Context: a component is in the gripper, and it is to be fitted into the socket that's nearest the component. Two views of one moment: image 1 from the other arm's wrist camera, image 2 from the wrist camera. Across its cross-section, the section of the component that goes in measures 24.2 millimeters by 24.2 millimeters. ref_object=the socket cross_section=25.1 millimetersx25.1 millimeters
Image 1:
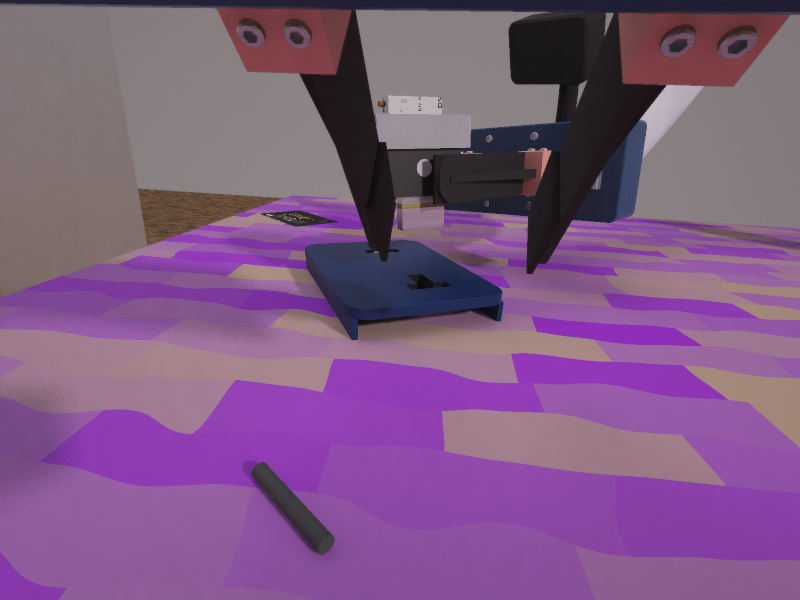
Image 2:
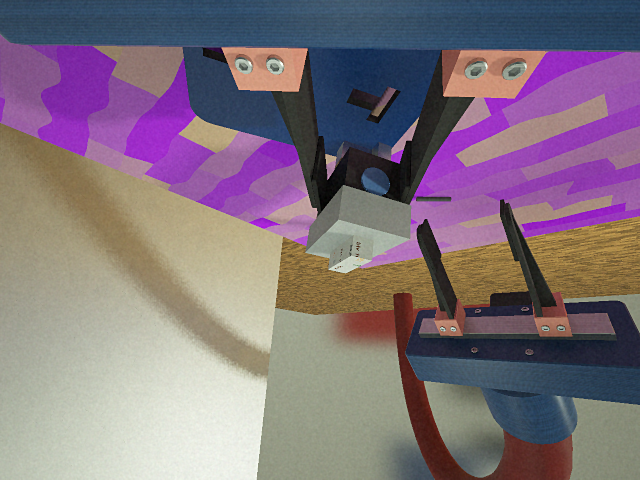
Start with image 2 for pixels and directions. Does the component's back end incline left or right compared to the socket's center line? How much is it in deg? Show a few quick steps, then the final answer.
Tip at [360, 151]
50 mm back along its center line: [351, 235]
If it were straight, that would be at [361, 235]
The difference has a component of 9.9 px left
At about 2.07 px/mm, that's 9.9 / 2.07 = 4.8 mm
Its back end leans asin(4.8 / 50) = 6° that way, so its tip points right
=> left, 6°
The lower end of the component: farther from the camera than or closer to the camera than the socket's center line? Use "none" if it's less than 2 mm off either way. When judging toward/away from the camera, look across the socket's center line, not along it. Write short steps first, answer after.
Image 2: tip at [360, 151], socket at [369, 102]
Image 1: tip at [414, 226], socket at [422, 280]
Let g be the gap along the axis, d the offset away from image 2's camera, and s the offset to the right in image 2
s ≈ -5.2 mm
In image 2 it looks 24.2 mm out along the axis: 0.67 g + 0.74 d + 0.02 s = 24.2
In image 1 it looks 30.0 mm out along the axis: 0.95 g - 0.25 d - 0.19 s = 30.0
Solving: g = 31.6 mm, d = 4.2 mm
=> farther
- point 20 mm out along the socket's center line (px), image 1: [424, 247]
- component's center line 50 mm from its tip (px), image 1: [412, 130]
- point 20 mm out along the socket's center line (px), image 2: [370, 129]
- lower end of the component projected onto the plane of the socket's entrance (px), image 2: [360, 108]
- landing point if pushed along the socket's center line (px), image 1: [411, 280]
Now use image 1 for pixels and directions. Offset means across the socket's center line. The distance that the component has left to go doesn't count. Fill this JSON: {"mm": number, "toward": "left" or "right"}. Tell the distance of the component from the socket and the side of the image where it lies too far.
{"mm": 6.7, "toward": "left"}
